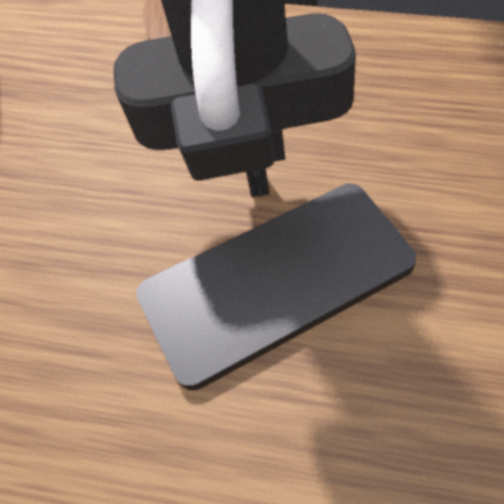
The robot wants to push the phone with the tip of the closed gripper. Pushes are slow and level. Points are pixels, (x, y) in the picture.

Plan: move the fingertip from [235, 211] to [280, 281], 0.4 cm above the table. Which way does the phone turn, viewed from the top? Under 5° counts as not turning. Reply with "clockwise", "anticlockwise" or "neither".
neither
